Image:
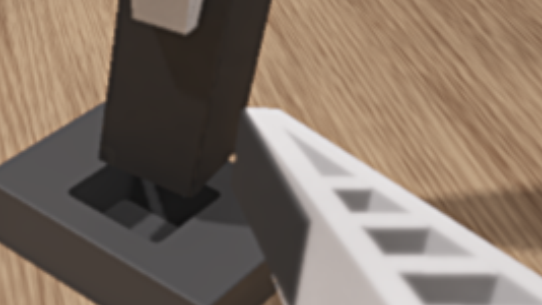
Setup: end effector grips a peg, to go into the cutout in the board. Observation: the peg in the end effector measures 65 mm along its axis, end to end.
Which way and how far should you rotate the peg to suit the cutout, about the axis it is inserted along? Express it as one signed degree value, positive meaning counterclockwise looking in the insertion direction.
-7°
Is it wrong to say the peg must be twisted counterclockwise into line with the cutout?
Yes
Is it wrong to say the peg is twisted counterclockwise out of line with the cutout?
No
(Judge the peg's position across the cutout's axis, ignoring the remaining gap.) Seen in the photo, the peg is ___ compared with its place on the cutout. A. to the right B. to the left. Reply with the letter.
A
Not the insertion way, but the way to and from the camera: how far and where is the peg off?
9.6 mm too far from the camera
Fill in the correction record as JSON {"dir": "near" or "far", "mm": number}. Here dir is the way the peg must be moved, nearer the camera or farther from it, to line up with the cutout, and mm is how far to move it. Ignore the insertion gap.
{"dir": "near", "mm": 9.6}
